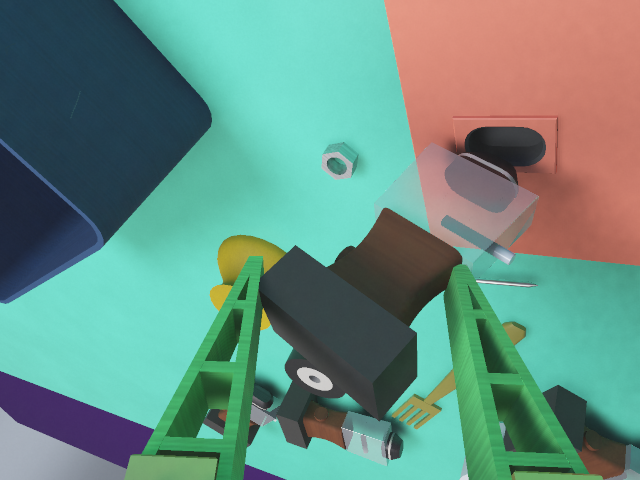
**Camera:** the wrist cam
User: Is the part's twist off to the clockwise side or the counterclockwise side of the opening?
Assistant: clockwise

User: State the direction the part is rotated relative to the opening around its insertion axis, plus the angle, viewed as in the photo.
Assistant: clockwise, 11°

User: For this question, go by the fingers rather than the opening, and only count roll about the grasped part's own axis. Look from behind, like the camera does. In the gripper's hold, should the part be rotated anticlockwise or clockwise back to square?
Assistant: It should be rotated clockwise by 13 degrees.

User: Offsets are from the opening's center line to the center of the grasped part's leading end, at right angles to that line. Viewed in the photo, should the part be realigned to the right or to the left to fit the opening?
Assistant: Right

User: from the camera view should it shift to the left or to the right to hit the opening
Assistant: to the right

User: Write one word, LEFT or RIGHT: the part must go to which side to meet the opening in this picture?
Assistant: RIGHT

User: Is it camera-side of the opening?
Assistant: No.

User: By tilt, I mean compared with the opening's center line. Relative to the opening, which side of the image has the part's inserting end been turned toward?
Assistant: Right

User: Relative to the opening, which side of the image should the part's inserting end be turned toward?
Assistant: Left

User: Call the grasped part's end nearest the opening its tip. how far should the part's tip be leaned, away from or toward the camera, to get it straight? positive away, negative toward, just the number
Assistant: +6°
